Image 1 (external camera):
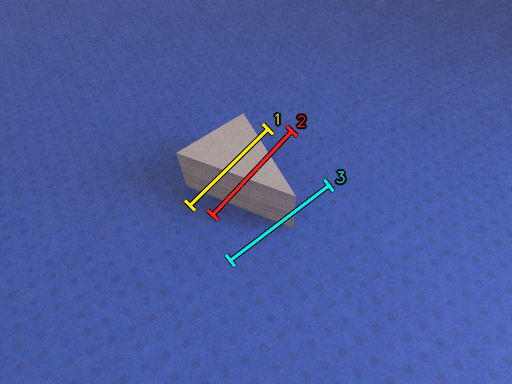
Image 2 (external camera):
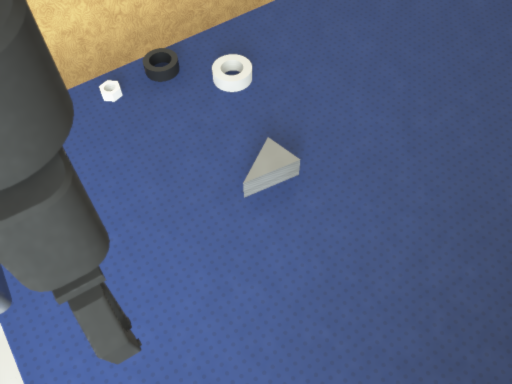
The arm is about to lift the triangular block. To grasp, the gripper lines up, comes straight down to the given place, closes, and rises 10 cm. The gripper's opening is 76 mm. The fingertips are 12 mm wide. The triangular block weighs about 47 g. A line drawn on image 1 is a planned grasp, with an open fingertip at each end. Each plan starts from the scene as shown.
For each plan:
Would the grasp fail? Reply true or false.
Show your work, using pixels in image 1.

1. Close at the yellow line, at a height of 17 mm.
Open fingertips: (190, 205) and (267, 129)
Way in: clear.
The fingers overlap it by 13 mm from their tips.
Width at the pads: 41 mm
Once gripped, the pads press on it about 20° from head-on.
Weight: about 47 g
Center of mass: (238, 168), 5 mm horizontally from the middle of where it's gripped
The pads can hold that.
Answer: false

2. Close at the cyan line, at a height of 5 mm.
Open fingertips: (230, 260) and (328, 185)
Way in: clear.
The fingers overlap it by 24 mm from their tips.
Width at the pads: 7 mm
Once gripped, the pads press on it about 20° from head-on.
Weight: about 47 g
Center of mass: (238, 168), 40 mm horizontally from the middle of where it's gripped
The pads can hold that.
Answer: false
